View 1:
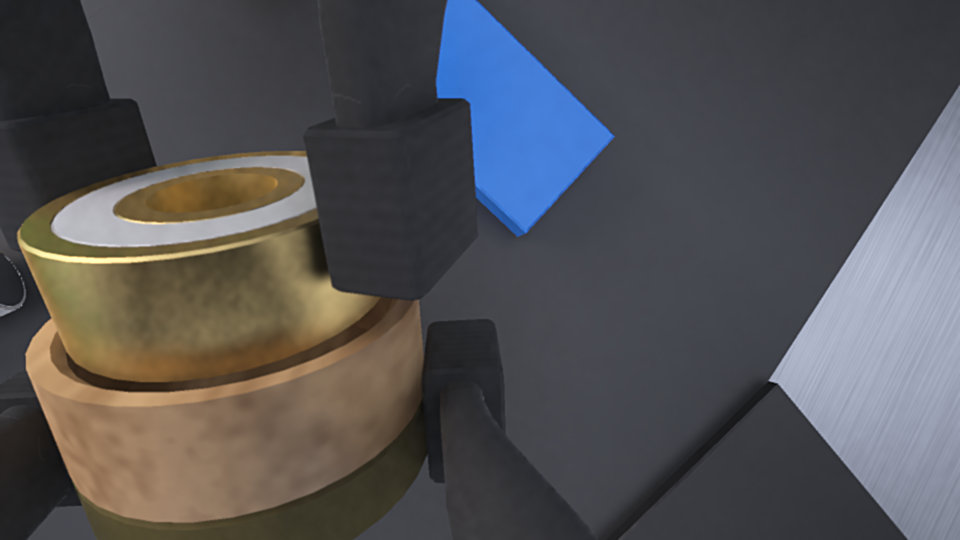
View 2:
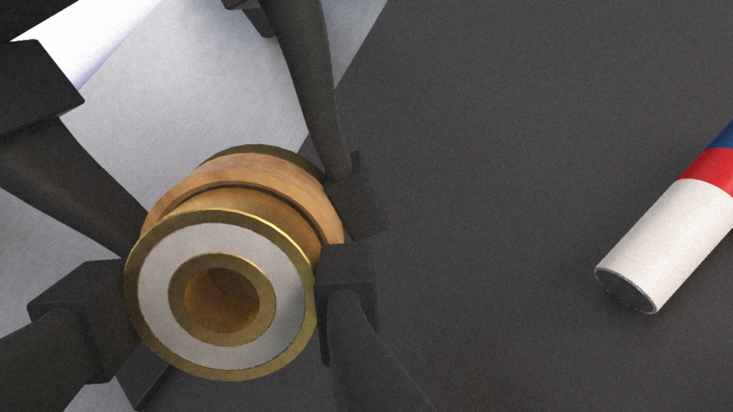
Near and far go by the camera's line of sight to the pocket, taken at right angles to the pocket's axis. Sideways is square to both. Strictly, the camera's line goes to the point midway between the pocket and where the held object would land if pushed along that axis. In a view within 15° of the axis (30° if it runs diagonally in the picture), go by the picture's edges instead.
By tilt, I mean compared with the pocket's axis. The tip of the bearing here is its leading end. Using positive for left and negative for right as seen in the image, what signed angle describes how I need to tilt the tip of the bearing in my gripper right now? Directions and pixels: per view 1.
2°
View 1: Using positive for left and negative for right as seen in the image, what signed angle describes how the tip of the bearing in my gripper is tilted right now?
-2°
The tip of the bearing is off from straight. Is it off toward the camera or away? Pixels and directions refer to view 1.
away
